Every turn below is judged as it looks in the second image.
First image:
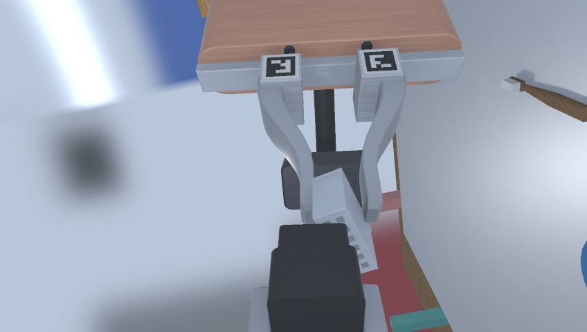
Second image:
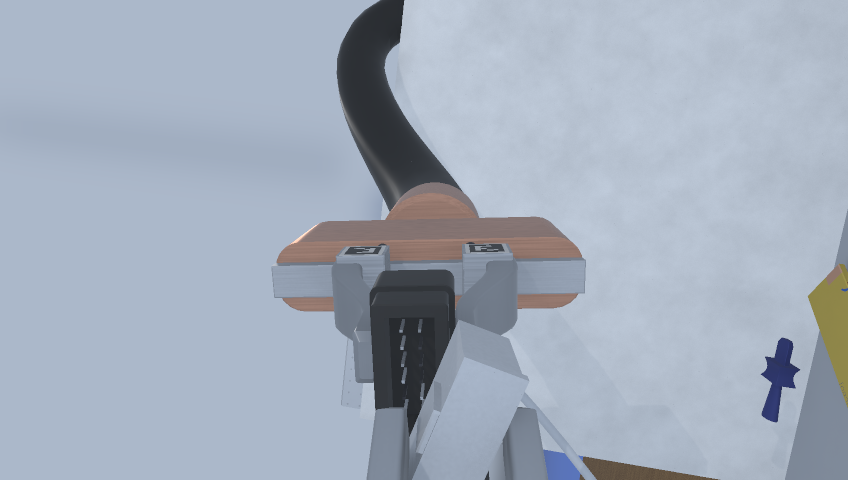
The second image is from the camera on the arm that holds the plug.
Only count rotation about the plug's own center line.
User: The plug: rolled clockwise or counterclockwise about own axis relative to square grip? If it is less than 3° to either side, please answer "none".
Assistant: clockwise
